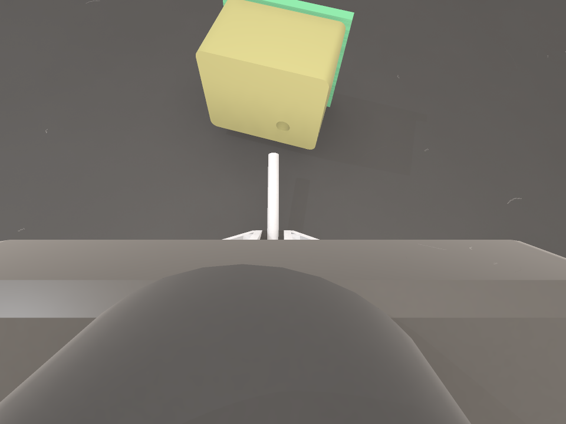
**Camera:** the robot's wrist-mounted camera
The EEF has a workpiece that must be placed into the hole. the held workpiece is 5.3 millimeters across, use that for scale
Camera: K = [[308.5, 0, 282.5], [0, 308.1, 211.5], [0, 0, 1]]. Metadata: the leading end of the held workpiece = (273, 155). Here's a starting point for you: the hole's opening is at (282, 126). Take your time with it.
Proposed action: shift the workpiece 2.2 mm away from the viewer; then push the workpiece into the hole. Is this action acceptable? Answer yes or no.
No. That move goes the wrong way. Swing the workpiece's tail end 17 deg to the left and 7 deg toward the viewer, pivoting on its tip. Move the workpiece 2.2 mm toward the viewer. Then guide it straight in.
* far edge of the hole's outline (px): (281, 130)
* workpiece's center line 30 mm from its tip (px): (273, 213)
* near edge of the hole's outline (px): (284, 122)
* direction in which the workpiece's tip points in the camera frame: [0.00, -0.96, 0.27]
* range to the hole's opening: 16.3 cm
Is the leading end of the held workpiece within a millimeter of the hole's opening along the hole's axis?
no
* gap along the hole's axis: 16.8 mm
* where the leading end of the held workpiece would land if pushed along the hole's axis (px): (282, 129)
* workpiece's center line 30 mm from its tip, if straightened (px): (255, 207)
